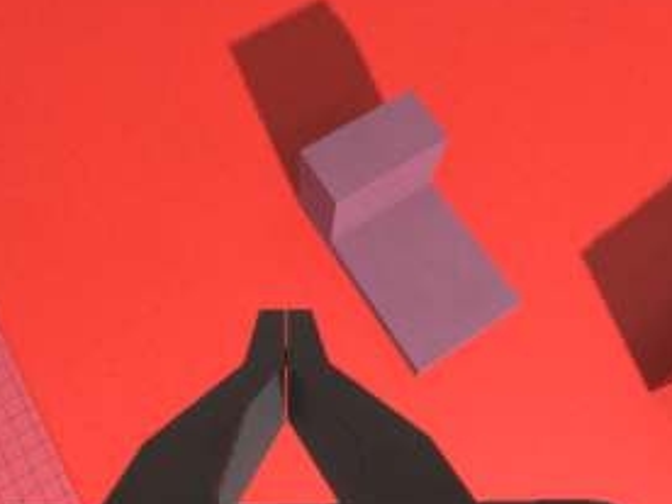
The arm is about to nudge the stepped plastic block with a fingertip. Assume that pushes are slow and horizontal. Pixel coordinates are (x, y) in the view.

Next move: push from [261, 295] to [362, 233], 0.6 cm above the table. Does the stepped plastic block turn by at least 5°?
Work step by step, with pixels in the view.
In the view, it goes mostly right.
The center of mass is at [387, 207]. Projected to the push's height, it's at [383, 219].
The push's line passes through the center of mass.
Pushing right, through the center of mass, slides it with almost no turn.
Answer: No
